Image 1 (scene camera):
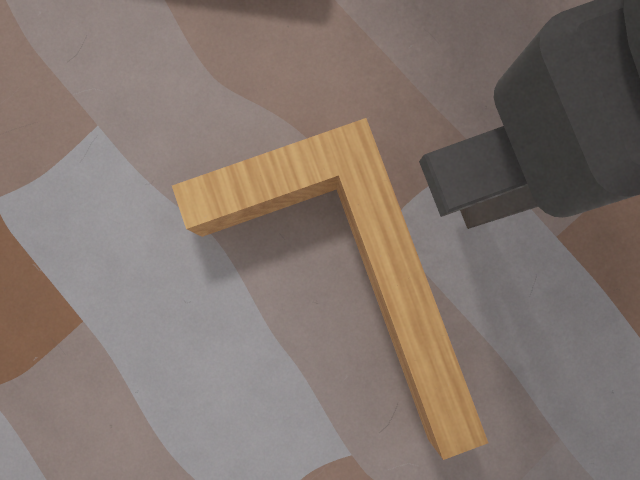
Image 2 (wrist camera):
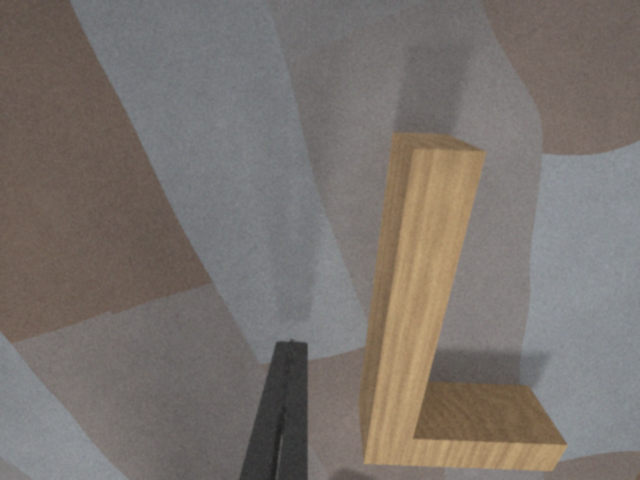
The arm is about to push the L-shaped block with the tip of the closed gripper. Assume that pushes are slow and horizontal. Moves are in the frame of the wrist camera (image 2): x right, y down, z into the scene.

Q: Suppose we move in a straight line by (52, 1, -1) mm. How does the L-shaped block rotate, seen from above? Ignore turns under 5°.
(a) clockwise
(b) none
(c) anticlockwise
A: b
